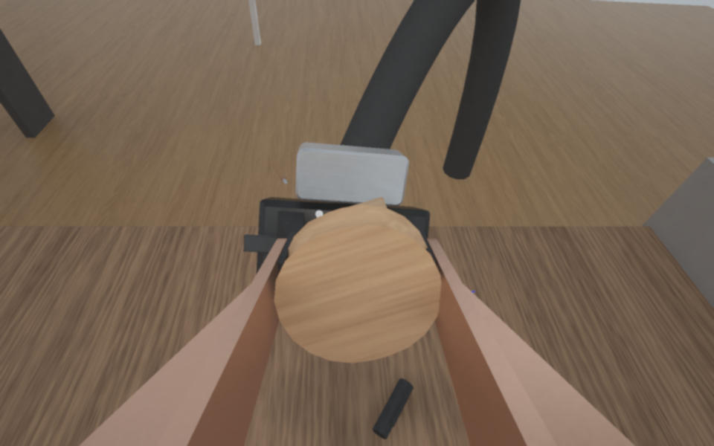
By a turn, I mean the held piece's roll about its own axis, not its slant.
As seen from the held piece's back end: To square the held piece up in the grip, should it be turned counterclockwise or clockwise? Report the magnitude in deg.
18° clockwise
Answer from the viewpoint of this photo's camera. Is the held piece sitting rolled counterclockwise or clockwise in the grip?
Counterclockwise
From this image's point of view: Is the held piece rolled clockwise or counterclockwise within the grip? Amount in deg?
18° counterclockwise
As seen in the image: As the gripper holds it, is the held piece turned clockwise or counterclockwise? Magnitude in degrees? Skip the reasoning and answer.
18° counterclockwise
